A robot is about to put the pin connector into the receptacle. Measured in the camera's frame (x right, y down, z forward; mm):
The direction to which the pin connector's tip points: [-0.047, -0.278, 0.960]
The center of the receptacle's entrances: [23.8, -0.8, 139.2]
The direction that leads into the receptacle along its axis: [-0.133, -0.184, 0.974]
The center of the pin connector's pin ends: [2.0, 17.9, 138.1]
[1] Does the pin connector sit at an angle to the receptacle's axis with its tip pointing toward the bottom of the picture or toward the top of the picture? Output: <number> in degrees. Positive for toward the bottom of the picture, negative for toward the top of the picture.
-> -5.4
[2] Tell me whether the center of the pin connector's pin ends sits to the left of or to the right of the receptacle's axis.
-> Left
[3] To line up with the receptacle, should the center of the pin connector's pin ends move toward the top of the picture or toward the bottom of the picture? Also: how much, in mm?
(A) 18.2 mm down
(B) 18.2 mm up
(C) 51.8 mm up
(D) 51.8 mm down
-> B
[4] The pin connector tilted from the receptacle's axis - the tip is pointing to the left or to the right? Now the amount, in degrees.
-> Right, 4.9°
